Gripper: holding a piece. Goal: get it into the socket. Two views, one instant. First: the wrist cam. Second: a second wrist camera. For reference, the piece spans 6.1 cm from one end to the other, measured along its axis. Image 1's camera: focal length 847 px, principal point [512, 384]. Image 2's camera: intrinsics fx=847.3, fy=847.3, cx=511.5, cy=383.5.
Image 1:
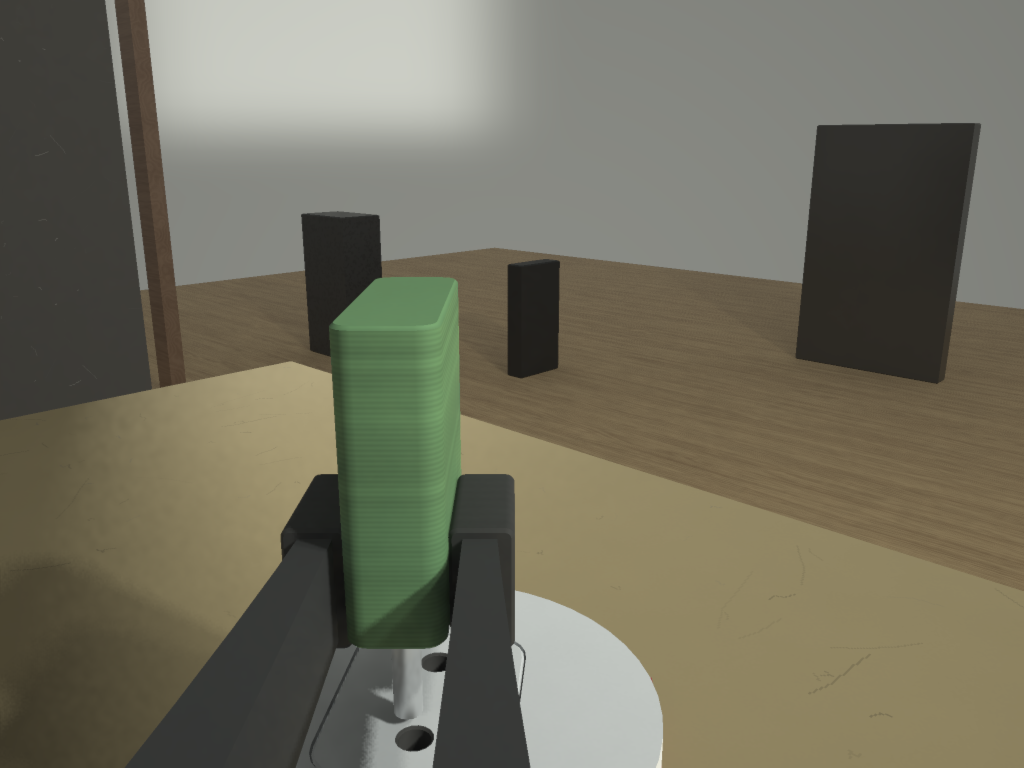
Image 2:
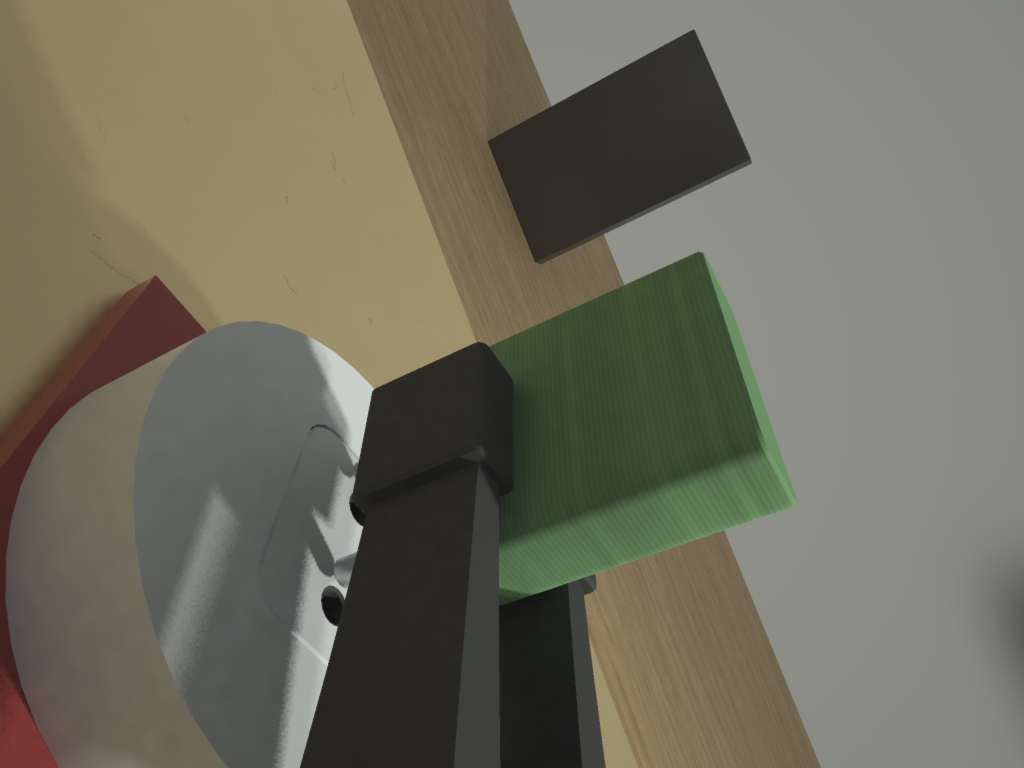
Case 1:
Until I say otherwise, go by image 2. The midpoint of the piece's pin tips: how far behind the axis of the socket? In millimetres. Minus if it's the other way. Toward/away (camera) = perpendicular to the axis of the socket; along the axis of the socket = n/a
+1.5
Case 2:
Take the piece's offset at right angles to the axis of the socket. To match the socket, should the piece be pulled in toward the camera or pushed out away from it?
Pulled in
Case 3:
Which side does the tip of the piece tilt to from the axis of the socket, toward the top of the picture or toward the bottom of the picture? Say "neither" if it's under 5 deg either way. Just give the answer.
neither
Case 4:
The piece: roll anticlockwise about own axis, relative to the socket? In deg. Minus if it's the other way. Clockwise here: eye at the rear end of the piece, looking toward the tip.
+5.3
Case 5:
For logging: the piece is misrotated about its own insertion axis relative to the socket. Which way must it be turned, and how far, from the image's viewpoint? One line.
clockwise 5.3 degrees
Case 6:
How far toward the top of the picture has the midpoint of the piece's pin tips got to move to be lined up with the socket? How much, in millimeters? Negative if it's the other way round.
-4.3
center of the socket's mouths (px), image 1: [426, 697]
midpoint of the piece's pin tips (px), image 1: [415, 674]
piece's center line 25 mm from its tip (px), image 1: [410, 533]
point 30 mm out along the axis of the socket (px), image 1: [421, 522]
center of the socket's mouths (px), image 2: [348, 554]
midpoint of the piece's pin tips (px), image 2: [350, 522]
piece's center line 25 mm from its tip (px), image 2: [495, 464]
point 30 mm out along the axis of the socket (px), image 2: [526, 485]
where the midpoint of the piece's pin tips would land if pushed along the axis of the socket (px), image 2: [343, 525]
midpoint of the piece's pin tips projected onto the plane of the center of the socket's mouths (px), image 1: [415, 682]
